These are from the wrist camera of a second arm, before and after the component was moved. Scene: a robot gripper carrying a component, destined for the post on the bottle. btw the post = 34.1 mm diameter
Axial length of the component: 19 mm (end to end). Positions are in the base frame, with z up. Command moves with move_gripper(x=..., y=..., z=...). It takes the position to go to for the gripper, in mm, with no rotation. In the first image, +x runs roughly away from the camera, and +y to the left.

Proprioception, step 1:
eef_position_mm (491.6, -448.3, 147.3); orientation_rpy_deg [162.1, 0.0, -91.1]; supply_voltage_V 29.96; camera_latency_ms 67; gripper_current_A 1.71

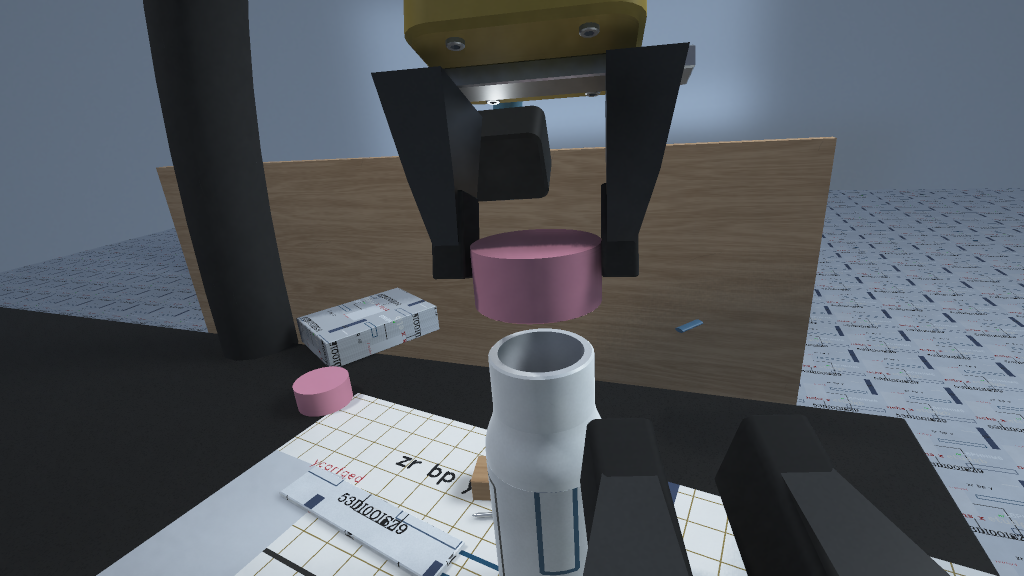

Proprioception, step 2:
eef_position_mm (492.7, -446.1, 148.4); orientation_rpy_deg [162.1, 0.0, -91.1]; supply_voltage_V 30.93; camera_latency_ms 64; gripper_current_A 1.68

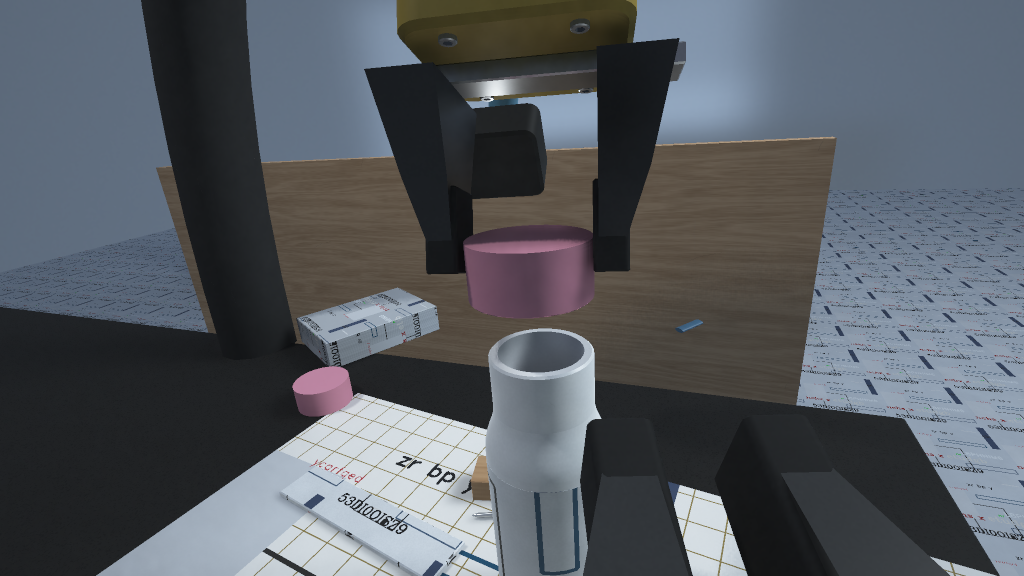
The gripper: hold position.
move_gripper(x=492.7, y=-446.1, z=148.4)
